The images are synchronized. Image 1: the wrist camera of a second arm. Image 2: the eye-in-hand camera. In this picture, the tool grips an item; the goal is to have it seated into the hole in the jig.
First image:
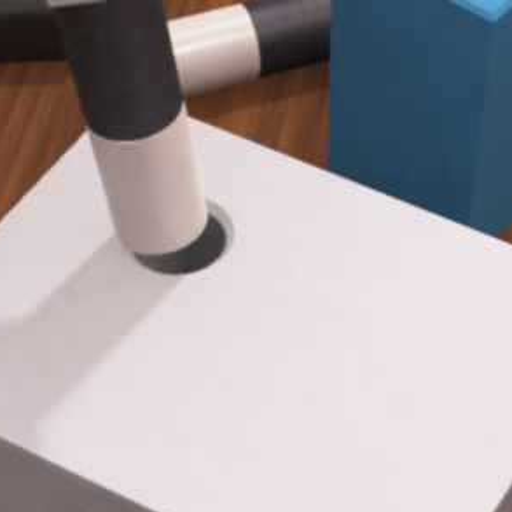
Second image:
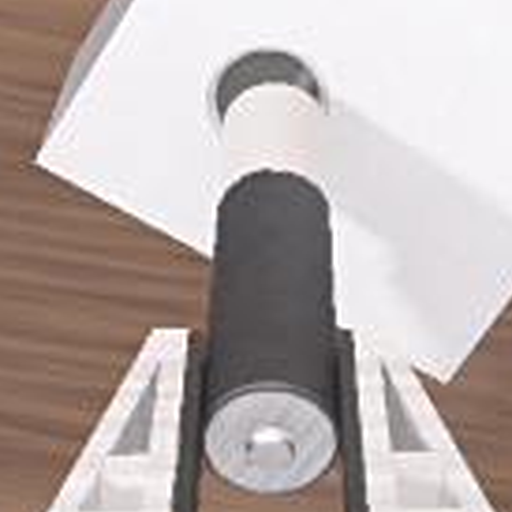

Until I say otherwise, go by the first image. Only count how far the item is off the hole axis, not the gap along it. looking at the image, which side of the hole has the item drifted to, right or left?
left

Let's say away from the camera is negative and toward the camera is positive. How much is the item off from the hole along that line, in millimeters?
+0.6 mm

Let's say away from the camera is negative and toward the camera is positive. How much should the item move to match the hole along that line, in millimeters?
-0.6 mm

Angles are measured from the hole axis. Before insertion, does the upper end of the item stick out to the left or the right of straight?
left

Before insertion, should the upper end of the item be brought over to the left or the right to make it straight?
right

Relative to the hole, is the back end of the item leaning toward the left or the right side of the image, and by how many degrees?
Toward the left side, 6.9 degrees
